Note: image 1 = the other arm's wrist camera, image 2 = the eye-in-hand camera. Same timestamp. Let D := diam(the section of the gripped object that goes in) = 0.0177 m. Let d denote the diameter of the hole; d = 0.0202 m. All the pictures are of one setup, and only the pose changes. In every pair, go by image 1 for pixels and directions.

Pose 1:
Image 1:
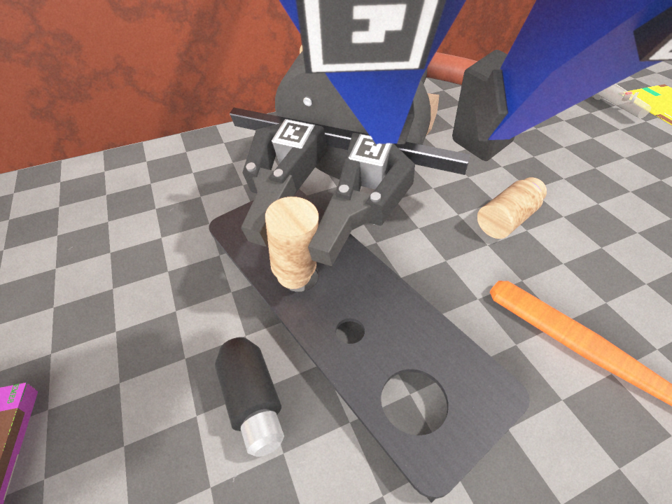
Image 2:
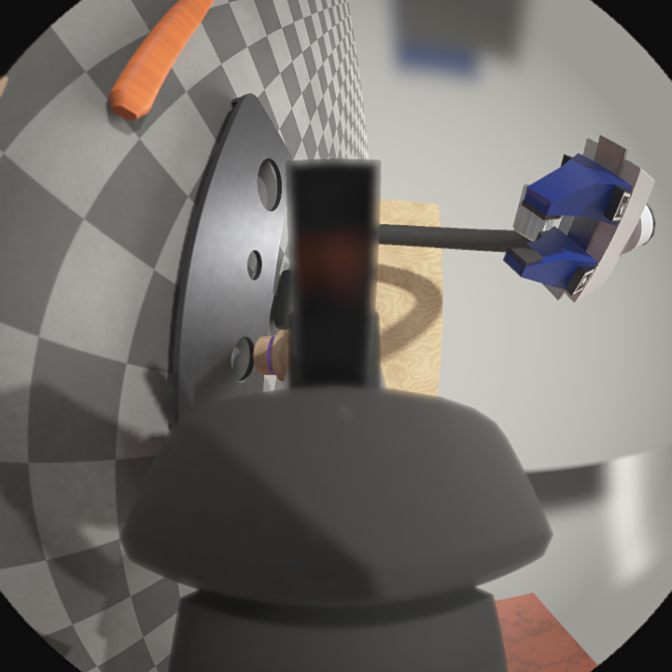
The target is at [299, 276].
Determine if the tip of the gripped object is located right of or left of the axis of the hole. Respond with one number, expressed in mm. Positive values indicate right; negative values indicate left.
-3.0

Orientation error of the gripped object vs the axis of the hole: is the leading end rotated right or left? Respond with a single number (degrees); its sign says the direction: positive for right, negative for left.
-4

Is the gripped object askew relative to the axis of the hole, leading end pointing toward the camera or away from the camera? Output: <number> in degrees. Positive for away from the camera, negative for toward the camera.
6

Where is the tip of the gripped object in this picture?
[294, 275]

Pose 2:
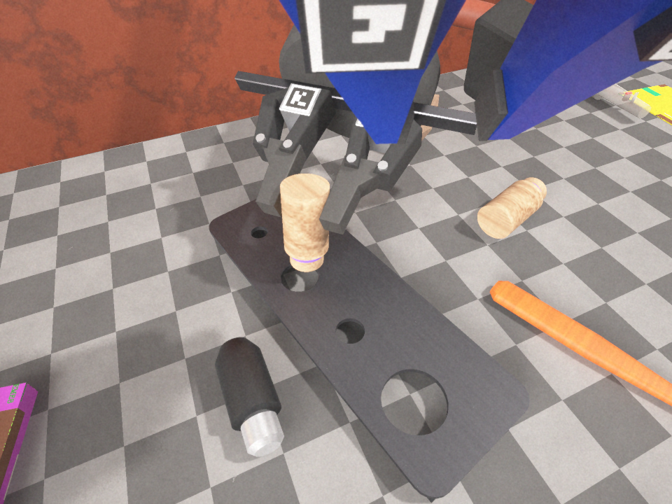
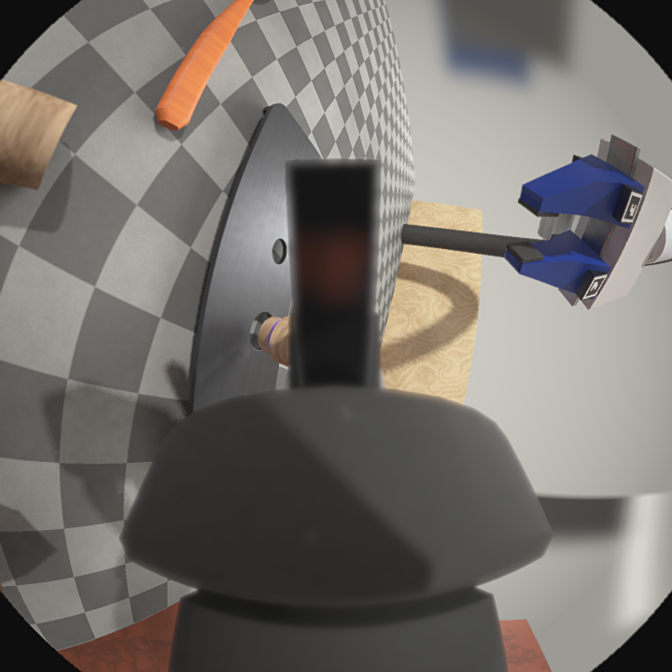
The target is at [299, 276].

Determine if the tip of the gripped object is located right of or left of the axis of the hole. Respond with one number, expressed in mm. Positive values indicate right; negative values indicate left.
4.8

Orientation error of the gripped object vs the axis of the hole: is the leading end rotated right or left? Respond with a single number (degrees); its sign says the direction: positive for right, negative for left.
-4

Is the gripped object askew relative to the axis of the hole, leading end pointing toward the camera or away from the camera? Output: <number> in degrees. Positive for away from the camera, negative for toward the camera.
-7

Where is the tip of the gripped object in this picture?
[306, 261]

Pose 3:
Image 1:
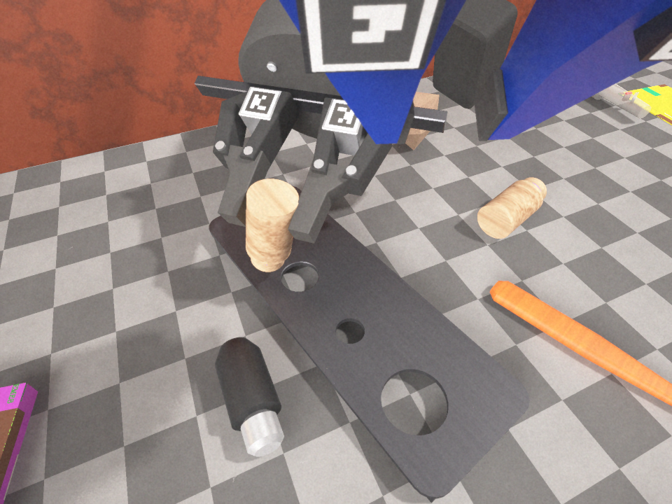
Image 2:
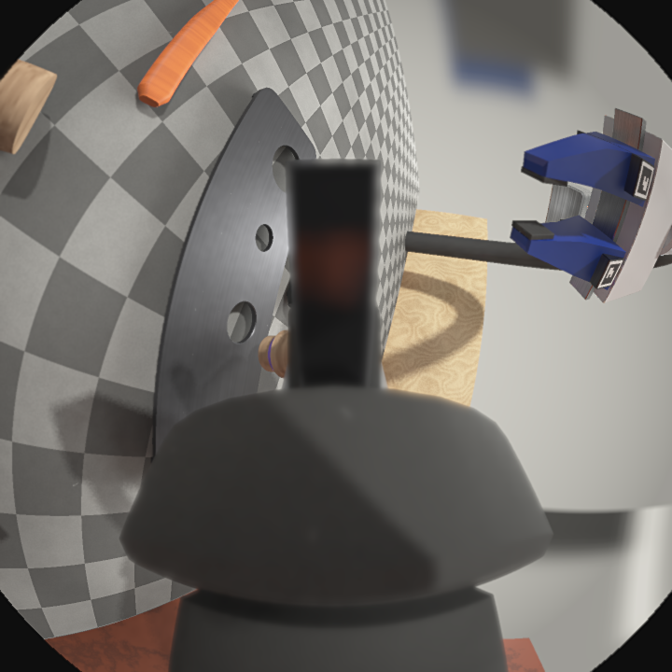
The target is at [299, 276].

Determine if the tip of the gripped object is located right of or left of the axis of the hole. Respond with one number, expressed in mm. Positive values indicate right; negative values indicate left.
-15.0

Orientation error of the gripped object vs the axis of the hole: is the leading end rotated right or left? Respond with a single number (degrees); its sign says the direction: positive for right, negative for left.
-10

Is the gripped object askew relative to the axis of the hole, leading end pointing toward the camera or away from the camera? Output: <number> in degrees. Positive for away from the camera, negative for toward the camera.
7

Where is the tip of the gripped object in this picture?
[267, 258]
